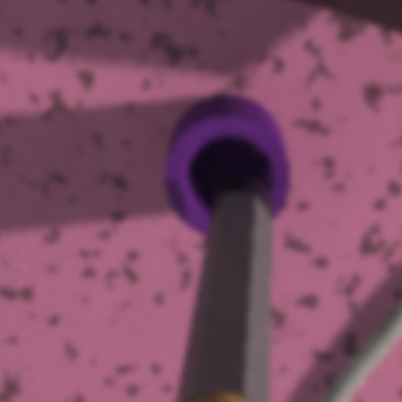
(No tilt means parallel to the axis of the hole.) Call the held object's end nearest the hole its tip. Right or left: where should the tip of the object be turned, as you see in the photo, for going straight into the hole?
left
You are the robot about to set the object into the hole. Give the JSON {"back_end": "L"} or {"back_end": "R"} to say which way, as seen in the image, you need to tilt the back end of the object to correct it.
{"back_end": "R"}
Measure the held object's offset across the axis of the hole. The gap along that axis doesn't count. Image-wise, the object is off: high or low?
Low
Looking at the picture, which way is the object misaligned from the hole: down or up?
Down
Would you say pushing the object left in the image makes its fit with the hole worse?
No
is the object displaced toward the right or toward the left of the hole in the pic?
toward the right
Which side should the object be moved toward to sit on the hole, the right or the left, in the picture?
left
